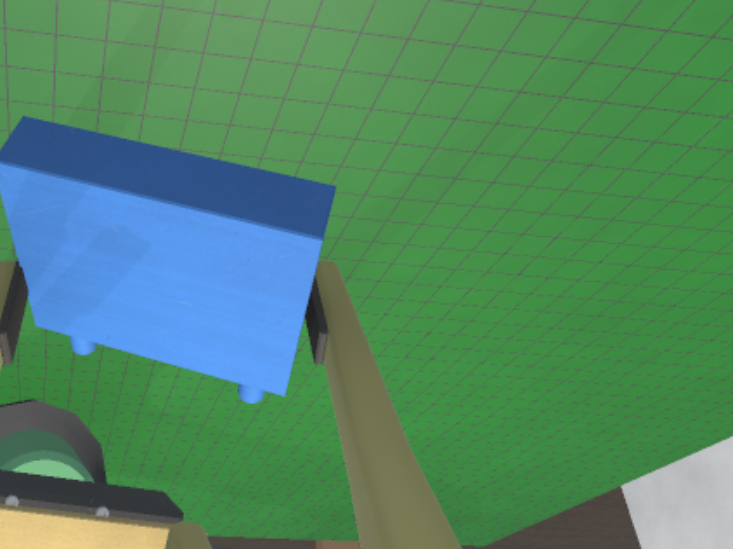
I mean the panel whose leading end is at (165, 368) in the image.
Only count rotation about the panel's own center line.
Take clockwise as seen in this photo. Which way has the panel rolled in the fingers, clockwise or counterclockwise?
Clockwise
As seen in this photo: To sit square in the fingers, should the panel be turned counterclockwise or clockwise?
Counterclockwise
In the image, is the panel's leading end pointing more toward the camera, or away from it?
Away
